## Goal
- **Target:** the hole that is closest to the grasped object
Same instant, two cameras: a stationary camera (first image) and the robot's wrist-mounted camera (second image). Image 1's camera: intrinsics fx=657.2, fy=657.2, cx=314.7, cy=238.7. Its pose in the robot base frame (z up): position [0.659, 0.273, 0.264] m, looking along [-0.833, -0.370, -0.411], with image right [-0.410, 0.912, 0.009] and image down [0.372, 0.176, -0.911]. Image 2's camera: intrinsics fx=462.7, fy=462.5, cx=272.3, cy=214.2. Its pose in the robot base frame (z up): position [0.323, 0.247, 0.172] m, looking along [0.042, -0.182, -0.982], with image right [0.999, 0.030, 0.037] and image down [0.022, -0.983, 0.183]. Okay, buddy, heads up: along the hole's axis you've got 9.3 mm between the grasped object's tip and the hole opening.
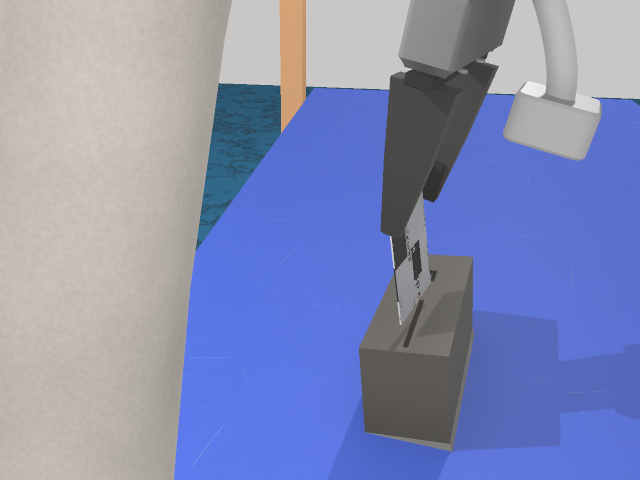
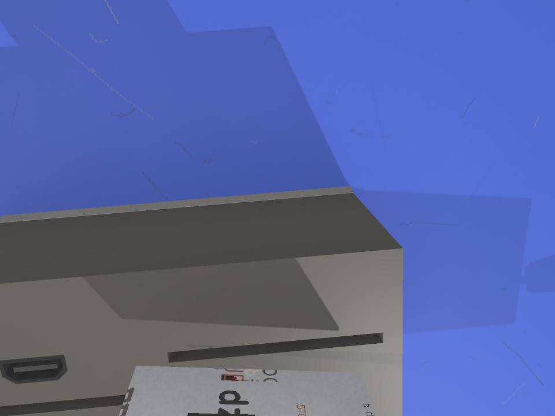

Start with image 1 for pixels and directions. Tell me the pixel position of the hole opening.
(414, 321)

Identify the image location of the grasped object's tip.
(416, 302)

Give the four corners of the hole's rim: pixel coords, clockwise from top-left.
(419, 299), (424, 299), (408, 347), (402, 347)

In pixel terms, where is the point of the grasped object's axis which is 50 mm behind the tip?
(408, 224)

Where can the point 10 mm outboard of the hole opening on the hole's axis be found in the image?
(413, 307)

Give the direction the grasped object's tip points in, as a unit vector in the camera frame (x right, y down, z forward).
[0.15, 0.92, 0.37]

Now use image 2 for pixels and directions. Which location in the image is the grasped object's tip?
(250, 370)

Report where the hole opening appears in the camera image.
(276, 347)

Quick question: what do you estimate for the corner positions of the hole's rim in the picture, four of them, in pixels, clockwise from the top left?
(167, 352), (383, 332), (383, 343), (168, 362)

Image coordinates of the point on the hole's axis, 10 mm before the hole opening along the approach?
(278, 370)

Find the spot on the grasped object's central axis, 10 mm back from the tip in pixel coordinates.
(251, 399)

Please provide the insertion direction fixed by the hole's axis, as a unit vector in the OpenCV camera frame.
[-0.05, -0.28, 0.96]

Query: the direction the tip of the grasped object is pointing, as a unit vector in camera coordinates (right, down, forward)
[-0.05, -0.34, 0.94]

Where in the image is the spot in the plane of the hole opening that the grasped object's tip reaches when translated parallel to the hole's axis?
(250, 348)

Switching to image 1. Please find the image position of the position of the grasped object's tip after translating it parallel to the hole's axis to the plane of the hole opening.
(416, 316)

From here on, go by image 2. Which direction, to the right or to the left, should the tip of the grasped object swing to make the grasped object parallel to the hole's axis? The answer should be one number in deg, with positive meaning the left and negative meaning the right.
0

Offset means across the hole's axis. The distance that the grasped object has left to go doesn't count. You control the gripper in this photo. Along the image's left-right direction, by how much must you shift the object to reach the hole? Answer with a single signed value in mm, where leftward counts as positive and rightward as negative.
-6.6 mm

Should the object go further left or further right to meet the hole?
right

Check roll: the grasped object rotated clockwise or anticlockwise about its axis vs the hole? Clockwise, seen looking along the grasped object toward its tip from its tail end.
clockwise

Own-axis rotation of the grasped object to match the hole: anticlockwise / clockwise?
anticlockwise

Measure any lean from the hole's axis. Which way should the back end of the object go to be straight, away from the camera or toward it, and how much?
Toward the camera, 3 degrees.

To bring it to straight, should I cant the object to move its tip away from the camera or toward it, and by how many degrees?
Tip away from the camera, 3°

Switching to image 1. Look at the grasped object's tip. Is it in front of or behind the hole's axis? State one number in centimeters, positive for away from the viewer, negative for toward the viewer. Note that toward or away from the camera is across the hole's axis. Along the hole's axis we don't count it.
0.64

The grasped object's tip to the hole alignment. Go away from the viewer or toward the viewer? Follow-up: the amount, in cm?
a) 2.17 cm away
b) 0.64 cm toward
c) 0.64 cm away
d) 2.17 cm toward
b
